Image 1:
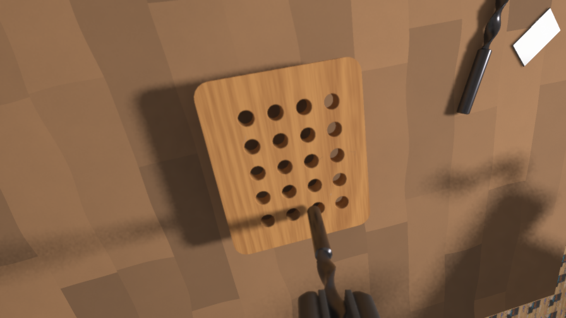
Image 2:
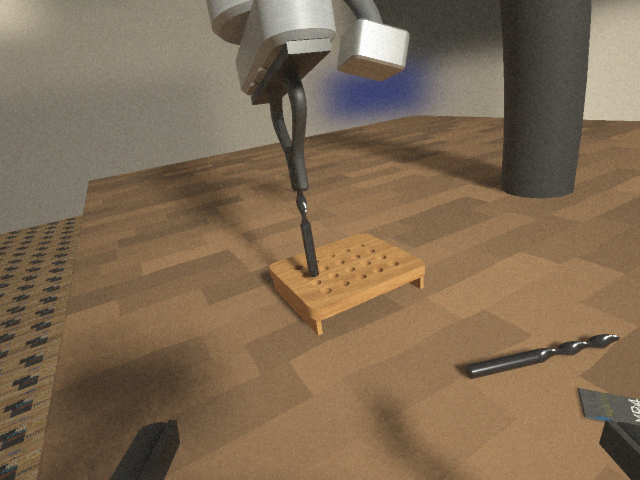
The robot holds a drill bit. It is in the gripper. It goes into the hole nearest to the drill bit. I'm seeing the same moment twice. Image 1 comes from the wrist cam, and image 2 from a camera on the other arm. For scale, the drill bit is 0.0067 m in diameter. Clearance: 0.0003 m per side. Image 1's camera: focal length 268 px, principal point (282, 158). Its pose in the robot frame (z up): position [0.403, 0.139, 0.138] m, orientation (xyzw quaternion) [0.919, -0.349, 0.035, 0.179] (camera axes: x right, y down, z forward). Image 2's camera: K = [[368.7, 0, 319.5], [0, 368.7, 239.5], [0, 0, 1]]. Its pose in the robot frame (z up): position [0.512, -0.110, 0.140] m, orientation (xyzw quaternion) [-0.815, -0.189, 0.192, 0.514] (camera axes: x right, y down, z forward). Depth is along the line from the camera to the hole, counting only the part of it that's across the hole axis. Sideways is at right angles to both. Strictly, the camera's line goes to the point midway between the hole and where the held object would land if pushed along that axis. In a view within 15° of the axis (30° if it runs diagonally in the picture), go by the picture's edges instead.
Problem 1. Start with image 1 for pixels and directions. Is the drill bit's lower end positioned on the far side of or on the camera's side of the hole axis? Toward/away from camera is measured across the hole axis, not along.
camera's side

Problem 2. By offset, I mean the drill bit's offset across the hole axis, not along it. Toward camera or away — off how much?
2.2 mm toward the camera.

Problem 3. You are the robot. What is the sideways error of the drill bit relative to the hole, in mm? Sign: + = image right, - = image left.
-2.5 mm

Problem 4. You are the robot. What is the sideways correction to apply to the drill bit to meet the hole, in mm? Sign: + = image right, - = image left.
+2.5 mm

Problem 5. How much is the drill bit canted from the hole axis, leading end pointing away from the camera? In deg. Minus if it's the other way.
7

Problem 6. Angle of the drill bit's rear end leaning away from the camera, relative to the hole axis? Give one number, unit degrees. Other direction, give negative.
-7
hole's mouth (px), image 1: (317, 208)
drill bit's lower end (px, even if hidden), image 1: (313, 211)
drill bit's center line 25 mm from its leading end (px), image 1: (320, 239)
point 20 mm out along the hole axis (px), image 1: (331, 230)
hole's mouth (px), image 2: (315, 282)
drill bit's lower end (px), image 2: (314, 275)
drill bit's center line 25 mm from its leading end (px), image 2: (307, 238)
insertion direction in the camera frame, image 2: [0.12, 0.91, 0.40]
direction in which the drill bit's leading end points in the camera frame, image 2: [0.16, 0.96, 0.22]
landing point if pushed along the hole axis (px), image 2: (314, 279)
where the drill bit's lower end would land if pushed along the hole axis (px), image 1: (311, 208)

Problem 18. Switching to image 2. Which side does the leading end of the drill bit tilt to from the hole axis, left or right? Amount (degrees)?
2° right

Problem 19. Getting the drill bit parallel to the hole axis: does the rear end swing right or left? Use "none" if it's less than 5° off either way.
none
